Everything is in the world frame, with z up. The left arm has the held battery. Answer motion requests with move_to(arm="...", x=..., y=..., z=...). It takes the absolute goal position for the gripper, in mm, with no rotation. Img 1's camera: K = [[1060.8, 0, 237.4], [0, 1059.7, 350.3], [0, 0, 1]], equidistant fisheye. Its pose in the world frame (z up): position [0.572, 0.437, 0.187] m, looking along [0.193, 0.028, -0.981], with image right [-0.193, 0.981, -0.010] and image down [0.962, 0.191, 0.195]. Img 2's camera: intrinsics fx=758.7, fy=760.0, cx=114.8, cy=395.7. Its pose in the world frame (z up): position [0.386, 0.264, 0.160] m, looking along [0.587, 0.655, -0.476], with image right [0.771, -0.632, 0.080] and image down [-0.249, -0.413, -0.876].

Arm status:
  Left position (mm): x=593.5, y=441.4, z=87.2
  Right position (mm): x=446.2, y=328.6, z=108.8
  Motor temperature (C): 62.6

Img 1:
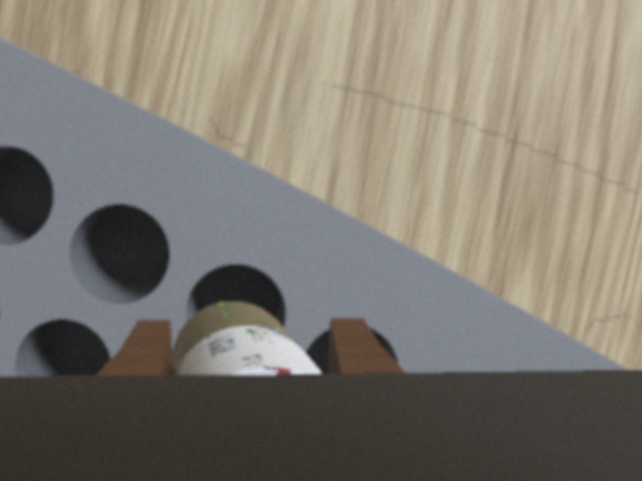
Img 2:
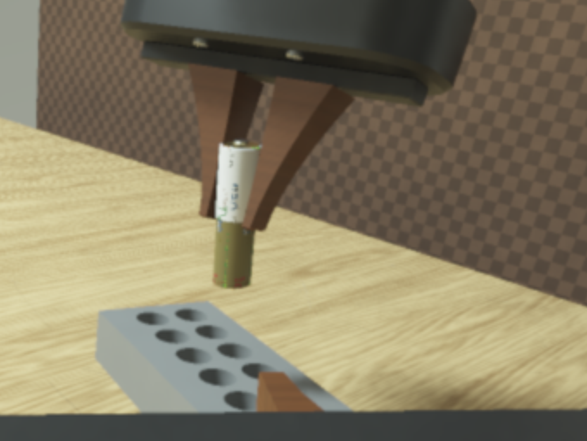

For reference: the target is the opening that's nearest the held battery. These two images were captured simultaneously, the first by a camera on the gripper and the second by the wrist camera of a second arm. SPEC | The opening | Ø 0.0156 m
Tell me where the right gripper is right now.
x=446.2, y=328.6, z=108.8
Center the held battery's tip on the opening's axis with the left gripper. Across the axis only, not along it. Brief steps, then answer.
Now at x=593.5, y=441.4, z=87.2
Move by x=0.7, y=0.1, z=0.0
x: 593.5 + 0.7 = 594.2
y: 441.4 + 0.1 = 441.5
z: 87.2 + 0.0 = 87.2
Answer: move_to(arm="left", x=594.2, y=441.5, z=87.2)
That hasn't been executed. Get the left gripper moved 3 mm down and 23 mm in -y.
move_to(arm="left", x=593.5, y=418.4, z=84.2)
